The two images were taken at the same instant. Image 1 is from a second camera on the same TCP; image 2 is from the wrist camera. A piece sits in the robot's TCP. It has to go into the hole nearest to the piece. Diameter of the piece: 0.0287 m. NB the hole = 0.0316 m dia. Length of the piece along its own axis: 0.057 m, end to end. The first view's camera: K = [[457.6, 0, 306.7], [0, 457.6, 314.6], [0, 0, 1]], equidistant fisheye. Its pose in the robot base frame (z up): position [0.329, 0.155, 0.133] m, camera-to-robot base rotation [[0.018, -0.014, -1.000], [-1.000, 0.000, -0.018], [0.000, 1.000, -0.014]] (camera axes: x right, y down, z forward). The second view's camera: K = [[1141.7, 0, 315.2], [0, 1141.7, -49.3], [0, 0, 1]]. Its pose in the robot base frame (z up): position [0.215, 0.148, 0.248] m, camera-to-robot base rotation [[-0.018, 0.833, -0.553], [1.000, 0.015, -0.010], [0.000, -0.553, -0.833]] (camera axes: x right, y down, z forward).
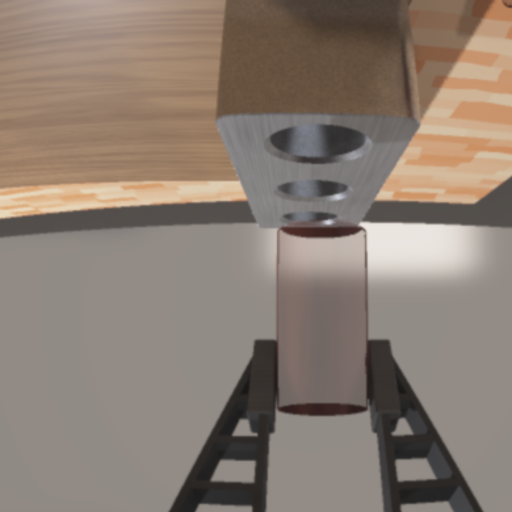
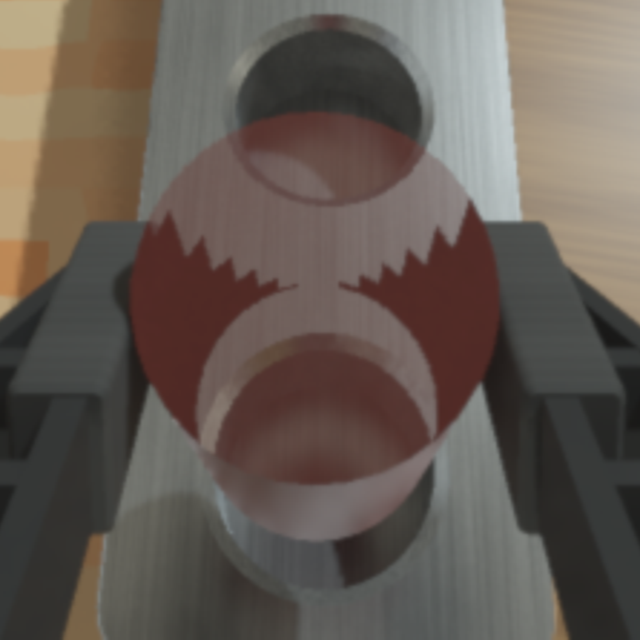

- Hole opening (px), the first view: (318, 146)
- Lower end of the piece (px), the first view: (321, 229)
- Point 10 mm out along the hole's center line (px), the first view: (318, 174)
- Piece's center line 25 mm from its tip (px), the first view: (322, 307)
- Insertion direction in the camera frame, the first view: [0.00, -1.00, 0.01]
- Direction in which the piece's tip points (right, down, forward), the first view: [0.00, -1.00, 0.06]
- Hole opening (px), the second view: (324, 461)
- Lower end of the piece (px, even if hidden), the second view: (316, 407)
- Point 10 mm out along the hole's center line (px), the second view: (324, 447)
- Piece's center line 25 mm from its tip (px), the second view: (316, 365)
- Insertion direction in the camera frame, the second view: [0.00, 0.55, 0.83]
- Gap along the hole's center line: 28 mm
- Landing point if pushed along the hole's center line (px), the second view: (316, 451)
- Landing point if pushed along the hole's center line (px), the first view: (321, 147)

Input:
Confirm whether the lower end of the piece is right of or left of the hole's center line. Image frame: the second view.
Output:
Left

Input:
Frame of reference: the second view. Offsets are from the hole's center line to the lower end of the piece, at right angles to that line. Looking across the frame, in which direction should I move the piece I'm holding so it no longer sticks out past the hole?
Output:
To the right.

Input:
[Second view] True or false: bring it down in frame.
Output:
True

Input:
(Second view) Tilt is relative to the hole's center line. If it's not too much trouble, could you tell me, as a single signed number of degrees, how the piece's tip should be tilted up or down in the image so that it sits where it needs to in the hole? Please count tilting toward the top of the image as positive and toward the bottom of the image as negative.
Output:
-3°

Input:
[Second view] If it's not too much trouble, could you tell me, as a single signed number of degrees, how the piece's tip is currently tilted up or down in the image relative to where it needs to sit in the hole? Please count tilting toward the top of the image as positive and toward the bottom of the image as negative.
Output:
+3°

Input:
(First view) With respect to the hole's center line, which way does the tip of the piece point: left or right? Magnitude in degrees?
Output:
0 deg
